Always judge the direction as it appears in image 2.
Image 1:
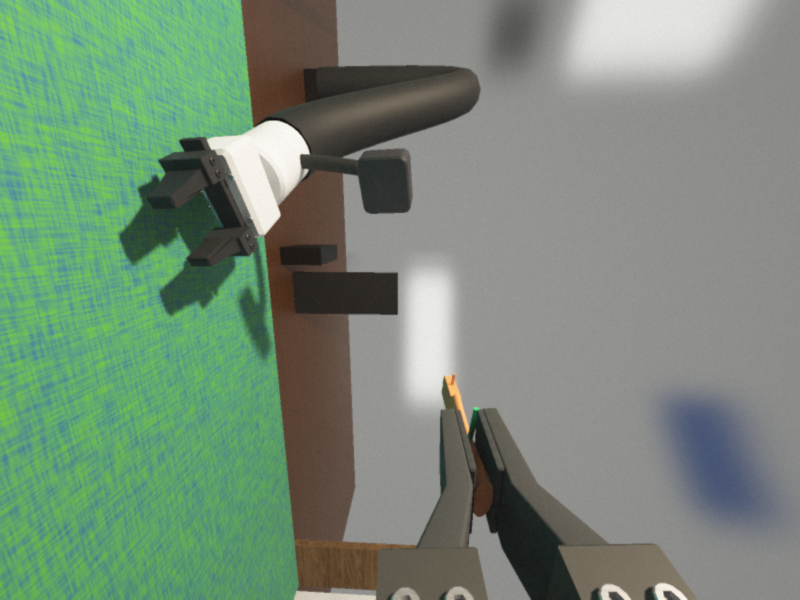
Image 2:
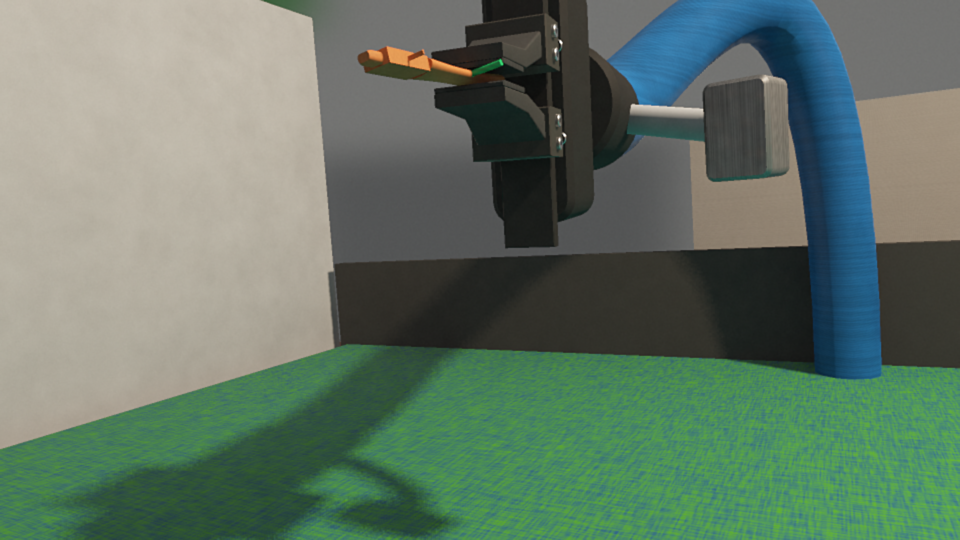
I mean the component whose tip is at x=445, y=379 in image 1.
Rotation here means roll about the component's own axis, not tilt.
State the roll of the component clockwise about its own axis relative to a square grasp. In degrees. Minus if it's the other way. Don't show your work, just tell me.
-11
